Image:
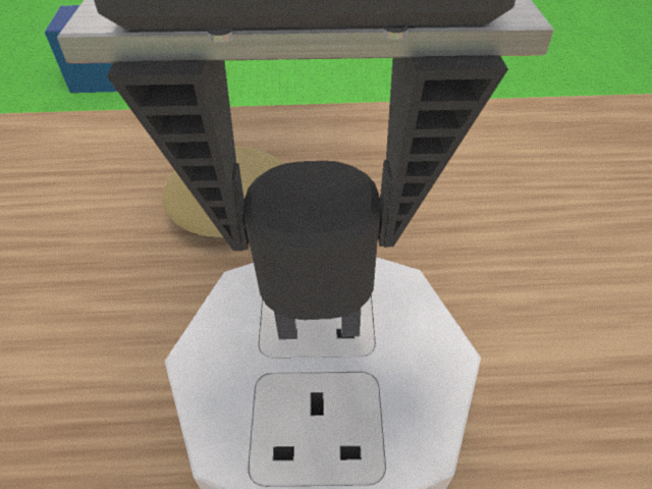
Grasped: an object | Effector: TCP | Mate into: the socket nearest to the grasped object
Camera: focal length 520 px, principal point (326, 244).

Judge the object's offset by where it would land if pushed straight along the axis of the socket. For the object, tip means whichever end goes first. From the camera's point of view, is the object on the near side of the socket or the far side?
The near side.
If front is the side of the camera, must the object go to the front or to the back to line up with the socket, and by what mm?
To the back, 9.4 mm.
